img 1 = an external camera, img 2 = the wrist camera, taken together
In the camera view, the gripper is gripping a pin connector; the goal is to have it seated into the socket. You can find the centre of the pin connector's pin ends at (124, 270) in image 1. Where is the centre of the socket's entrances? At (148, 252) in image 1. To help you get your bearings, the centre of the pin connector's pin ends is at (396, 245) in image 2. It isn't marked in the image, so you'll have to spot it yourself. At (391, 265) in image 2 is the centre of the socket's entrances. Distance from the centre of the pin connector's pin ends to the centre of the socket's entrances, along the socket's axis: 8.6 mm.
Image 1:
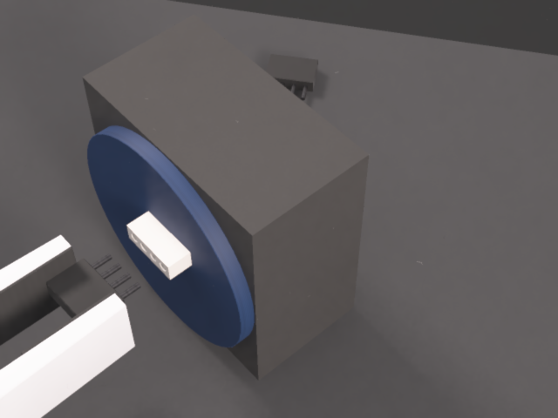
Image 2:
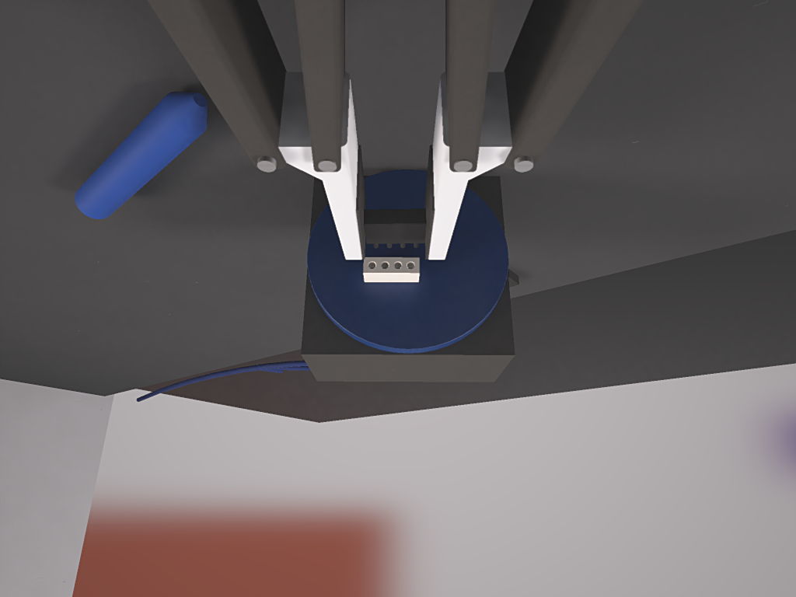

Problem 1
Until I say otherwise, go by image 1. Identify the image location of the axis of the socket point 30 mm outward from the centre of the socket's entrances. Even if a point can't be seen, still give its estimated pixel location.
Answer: (69, 304)
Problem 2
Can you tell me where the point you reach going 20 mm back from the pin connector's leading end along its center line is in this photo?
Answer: (72, 304)
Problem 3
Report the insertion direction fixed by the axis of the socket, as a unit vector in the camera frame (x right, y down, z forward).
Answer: [0.76, -0.52, 0.40]
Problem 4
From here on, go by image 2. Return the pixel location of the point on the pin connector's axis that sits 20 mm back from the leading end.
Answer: (394, 219)
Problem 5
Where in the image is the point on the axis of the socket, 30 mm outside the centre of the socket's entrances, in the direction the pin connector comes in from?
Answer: (390, 225)
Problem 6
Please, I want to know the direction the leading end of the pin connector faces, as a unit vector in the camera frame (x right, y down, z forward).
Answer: [0.02, 0.33, 0.94]
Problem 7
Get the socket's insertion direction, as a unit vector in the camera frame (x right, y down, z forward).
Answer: [0.00, 0.37, 0.93]
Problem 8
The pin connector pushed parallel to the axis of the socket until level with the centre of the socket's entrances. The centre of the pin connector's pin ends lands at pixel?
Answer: (396, 256)
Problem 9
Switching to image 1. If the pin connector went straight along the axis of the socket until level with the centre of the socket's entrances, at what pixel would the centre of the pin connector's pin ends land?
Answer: (146, 256)
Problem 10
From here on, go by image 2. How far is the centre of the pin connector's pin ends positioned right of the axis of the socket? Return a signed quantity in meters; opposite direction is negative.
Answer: +0.002
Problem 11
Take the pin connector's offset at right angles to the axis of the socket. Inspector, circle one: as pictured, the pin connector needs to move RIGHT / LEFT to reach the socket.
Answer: Left
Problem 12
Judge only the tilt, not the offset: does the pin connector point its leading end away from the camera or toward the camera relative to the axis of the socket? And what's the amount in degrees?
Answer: Away, 2°
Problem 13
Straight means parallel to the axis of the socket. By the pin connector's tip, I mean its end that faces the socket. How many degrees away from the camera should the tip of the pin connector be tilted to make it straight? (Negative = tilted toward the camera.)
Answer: -2°
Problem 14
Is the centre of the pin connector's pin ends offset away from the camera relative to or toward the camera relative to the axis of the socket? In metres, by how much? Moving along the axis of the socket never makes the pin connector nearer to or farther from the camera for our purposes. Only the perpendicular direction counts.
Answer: Away, 0.004 m
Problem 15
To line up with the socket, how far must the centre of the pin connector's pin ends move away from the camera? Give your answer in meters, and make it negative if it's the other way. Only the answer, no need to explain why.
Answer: -0.004
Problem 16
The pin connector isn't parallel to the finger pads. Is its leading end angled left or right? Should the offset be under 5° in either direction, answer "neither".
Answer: neither
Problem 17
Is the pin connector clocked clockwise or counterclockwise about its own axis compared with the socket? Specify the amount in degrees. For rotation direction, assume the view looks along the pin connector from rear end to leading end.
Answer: 0°
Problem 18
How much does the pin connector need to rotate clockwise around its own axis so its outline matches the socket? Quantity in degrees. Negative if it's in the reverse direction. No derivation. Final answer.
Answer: 0
